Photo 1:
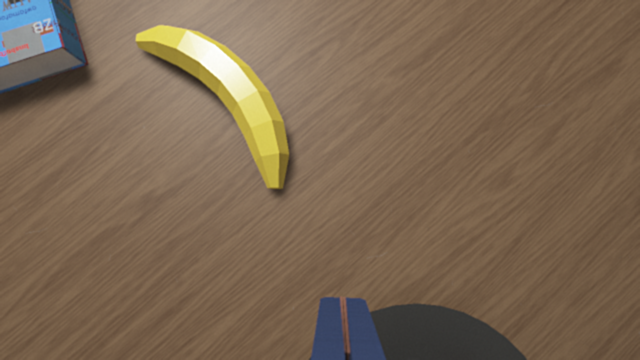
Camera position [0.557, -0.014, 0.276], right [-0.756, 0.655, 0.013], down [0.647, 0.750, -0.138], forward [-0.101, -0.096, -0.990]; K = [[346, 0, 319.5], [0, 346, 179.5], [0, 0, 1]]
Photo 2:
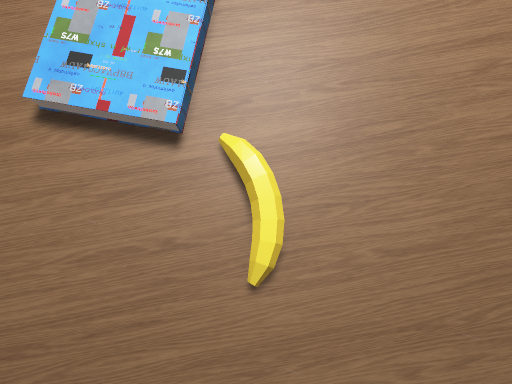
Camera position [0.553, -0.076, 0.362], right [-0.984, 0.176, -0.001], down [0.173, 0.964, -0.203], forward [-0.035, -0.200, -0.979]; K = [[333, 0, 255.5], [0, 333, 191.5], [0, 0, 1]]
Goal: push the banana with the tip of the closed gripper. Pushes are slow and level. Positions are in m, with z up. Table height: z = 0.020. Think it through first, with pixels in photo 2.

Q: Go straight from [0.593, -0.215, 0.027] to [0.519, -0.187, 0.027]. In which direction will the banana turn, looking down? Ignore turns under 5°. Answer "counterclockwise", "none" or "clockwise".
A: Center of mass: [258, 201]
Path: [196, 137] to [269, 150]
Looking along the push, its line passes 0.057 m left of the center of mass.
Pushing on the left turns it clockwise.
Answer: clockwise
